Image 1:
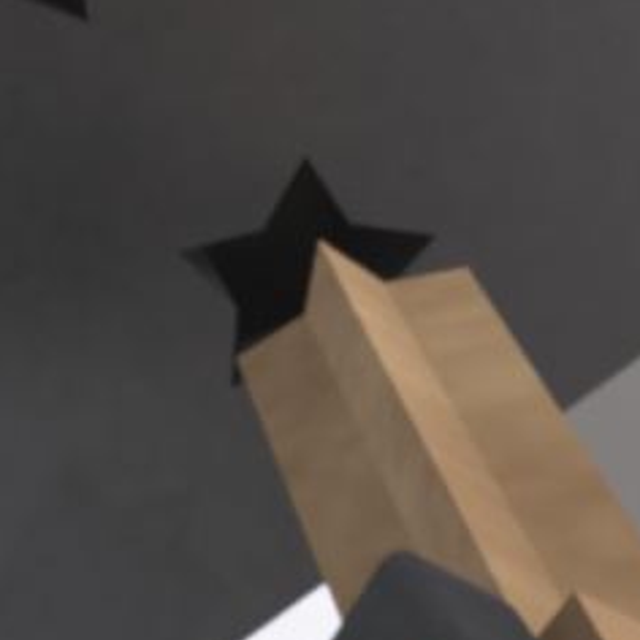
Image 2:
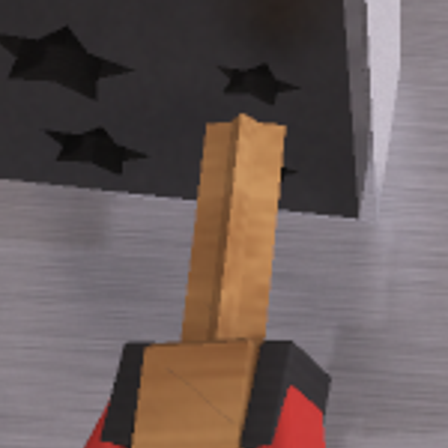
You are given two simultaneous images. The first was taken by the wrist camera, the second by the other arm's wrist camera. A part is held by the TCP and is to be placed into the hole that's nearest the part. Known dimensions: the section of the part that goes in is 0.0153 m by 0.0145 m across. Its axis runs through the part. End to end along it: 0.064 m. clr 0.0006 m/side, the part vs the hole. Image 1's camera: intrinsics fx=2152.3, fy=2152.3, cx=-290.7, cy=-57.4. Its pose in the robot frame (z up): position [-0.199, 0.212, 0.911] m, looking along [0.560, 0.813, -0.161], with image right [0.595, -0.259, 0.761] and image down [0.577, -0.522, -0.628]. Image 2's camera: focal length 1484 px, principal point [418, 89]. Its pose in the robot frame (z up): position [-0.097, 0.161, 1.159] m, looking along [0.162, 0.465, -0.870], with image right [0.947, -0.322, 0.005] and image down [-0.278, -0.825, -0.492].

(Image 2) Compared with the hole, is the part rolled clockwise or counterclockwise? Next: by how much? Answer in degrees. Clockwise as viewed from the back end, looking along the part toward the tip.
counterclockwise, 21.2°
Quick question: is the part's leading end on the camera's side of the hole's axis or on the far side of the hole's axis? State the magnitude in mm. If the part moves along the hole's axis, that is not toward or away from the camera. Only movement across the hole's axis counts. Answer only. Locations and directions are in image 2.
camera's side, 1 mm
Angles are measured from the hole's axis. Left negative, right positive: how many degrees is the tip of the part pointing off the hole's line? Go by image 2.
-4.7°
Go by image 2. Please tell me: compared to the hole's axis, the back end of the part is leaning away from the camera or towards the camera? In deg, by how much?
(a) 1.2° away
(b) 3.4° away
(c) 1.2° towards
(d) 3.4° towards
b
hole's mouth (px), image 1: [307, 283]
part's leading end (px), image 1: [364, 344]
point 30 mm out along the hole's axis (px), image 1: [443, 489]
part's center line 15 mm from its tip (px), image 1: [431, 476]
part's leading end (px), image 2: [248, 129]
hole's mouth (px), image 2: [255, 83]
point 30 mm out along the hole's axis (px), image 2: [228, 221]
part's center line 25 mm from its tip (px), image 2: [234, 252]
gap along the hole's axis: 11 mm
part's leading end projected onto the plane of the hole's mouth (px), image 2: [257, 81]
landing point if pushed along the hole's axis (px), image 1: [321, 281]
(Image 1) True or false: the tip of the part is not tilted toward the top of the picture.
False
